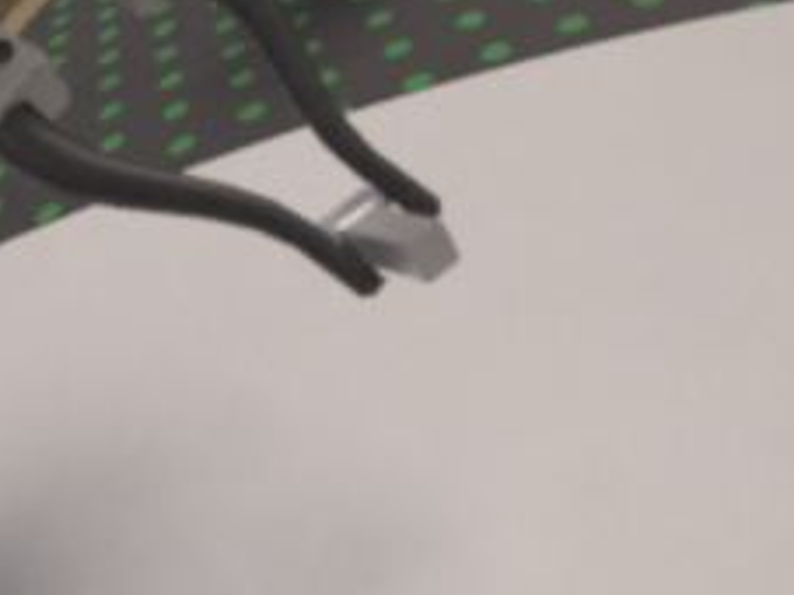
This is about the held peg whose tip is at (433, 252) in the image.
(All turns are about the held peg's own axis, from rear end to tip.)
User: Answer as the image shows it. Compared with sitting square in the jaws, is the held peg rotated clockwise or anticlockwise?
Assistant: Clockwise

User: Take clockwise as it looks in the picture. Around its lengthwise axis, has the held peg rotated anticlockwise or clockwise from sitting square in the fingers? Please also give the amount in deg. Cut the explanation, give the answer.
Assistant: Clockwise, 14.7 degrees

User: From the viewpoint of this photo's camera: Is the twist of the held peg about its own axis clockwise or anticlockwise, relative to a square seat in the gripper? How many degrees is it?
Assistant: Clockwise, 14.7 degrees

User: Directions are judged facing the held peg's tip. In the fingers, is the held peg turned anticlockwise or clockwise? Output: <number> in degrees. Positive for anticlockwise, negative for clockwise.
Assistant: -14.7
